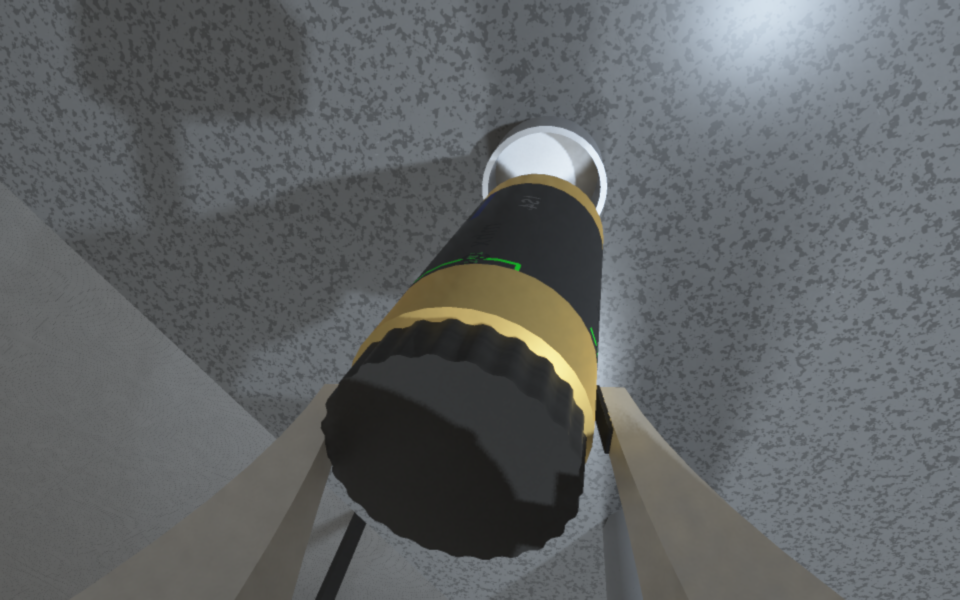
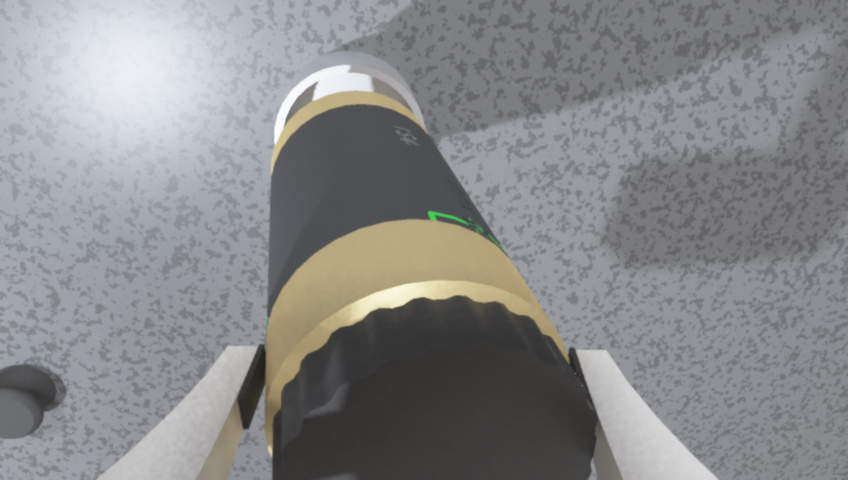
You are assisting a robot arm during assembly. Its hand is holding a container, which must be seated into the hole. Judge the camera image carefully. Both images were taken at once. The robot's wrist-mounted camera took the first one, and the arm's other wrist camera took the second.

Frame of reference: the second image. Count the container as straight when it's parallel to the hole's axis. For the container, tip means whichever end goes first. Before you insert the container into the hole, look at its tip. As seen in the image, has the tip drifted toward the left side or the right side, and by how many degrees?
The left side, 4 degrees
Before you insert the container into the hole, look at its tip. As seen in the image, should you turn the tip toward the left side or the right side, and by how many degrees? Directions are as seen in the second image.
The right side, 4 degrees
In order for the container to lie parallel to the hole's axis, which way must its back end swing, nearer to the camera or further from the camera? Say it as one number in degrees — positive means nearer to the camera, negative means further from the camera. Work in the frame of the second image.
2
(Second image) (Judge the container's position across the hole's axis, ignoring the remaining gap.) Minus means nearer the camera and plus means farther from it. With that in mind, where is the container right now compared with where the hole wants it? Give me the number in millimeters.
-5.9 mm
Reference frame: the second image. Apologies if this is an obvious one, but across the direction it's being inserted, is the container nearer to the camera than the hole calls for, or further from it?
nearer
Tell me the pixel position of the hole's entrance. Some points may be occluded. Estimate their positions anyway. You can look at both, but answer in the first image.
(543, 190)
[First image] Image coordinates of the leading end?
(536, 237)
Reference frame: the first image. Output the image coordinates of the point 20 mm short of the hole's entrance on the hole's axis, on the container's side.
(540, 203)
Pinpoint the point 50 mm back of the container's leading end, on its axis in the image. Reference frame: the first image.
(515, 290)
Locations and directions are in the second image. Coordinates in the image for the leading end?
(354, 169)
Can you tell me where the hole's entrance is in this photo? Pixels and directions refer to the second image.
(351, 141)
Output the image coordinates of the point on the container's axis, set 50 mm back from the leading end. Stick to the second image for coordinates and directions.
(374, 240)
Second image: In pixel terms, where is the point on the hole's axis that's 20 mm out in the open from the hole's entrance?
(353, 158)
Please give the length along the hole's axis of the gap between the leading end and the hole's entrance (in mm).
46.8 mm
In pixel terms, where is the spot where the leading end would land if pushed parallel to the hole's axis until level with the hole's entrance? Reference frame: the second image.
(350, 127)
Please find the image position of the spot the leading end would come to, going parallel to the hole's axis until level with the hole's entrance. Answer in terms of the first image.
(542, 202)
